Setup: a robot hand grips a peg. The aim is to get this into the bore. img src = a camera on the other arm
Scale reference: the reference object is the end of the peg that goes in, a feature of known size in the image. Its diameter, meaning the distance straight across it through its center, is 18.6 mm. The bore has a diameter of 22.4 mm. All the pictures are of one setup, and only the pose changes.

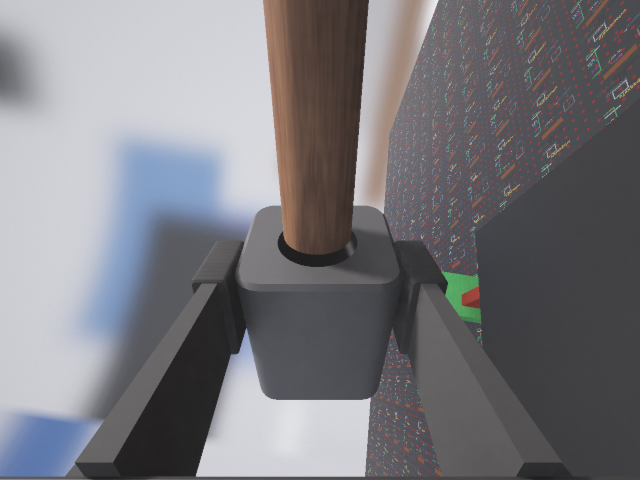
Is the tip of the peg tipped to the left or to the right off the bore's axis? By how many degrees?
0°

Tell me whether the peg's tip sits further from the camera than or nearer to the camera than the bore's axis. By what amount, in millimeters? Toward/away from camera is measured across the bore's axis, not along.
0.0 mm

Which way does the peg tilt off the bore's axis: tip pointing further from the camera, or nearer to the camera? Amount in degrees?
0°
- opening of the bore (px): (317, 240)
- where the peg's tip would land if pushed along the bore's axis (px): (317, 240)

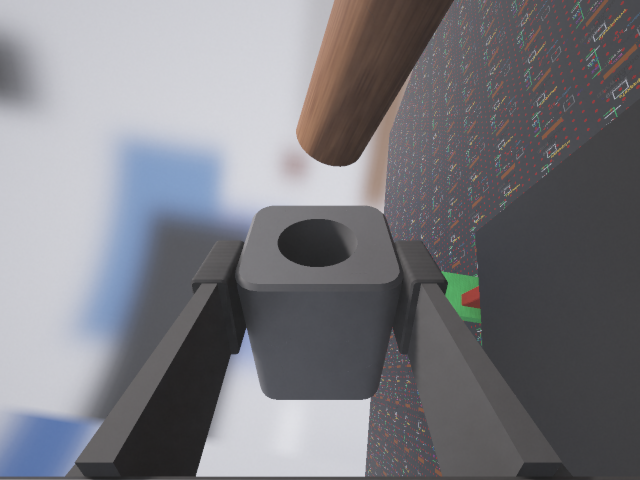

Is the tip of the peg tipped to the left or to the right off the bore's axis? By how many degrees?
17° left

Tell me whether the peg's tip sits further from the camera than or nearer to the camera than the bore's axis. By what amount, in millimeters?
12.2 mm further

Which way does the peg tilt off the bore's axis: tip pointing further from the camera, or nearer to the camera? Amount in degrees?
26° further
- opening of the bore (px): (317, 240)
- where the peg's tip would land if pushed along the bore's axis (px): (328, 217)

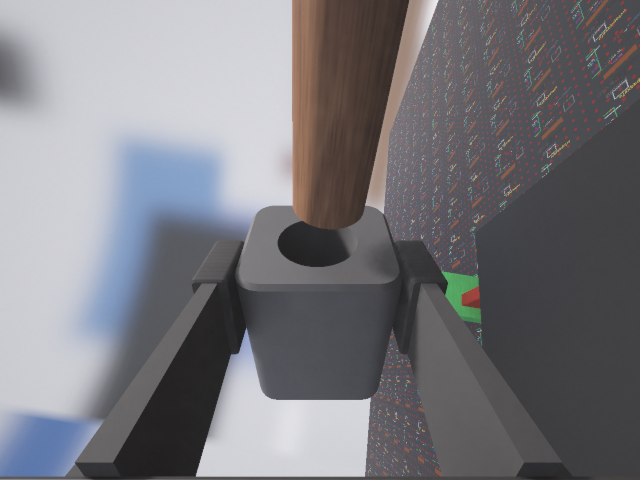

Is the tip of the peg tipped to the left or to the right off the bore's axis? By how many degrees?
4° left

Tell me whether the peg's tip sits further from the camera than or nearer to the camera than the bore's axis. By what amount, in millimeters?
0.0 mm

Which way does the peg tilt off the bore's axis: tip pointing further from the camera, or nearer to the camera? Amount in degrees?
8° further
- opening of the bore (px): (317, 240)
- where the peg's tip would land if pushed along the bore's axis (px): (327, 240)
